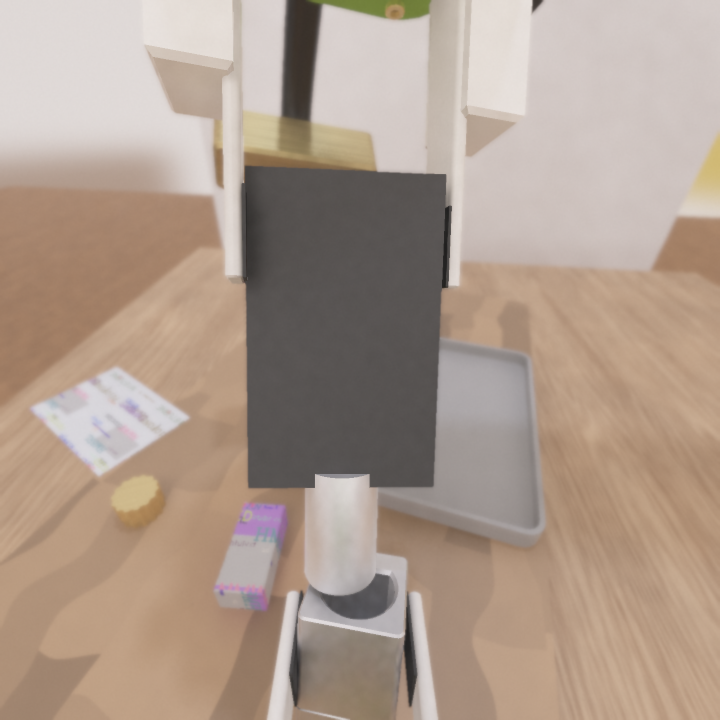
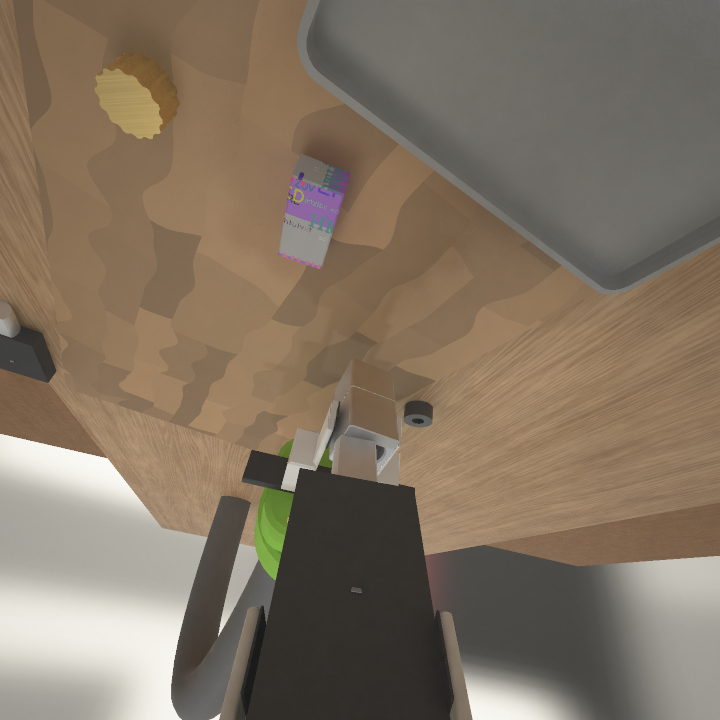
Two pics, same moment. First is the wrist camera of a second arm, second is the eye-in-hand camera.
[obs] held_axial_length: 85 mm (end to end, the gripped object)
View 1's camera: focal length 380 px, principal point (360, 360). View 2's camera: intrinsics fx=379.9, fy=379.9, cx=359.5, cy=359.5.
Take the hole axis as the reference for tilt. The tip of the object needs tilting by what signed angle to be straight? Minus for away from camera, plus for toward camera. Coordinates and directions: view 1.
-7°

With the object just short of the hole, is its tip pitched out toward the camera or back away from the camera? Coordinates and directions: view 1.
Out toward the camera

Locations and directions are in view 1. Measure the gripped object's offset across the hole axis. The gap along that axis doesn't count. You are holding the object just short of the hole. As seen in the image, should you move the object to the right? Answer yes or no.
Yes

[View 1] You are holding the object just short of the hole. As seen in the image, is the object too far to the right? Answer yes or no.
No

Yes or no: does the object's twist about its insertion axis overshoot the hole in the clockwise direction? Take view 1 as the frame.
No

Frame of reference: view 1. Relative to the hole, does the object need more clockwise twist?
Yes.

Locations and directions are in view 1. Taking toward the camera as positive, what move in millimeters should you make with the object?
2.3 mm

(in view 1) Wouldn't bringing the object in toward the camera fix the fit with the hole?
Yes

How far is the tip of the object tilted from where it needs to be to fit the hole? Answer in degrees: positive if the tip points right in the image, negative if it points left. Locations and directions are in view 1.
+2°
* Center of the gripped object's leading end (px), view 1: (340, 571)
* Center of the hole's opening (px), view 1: (358, 583)
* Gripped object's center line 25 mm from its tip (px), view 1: (341, 465)
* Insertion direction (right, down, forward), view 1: [-0.06, 0.97, 0.23]
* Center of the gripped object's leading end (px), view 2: (355, 446)
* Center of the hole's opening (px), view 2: (363, 451)
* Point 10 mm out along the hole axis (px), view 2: (363, 471)
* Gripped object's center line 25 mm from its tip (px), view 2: (353, 497)
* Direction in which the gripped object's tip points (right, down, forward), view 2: [0.01, -0.45, 0.89]
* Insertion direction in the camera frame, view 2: [0.01, -0.57, 0.82]
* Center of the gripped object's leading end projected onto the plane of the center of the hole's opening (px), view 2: (355, 445)
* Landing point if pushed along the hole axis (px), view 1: (340, 574)

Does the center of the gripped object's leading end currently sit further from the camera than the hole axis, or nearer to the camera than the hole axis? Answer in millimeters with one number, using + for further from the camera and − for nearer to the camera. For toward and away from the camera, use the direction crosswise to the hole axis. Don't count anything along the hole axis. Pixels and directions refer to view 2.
-3.4

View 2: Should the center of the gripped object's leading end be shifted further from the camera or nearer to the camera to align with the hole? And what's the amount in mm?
3.4 mm further
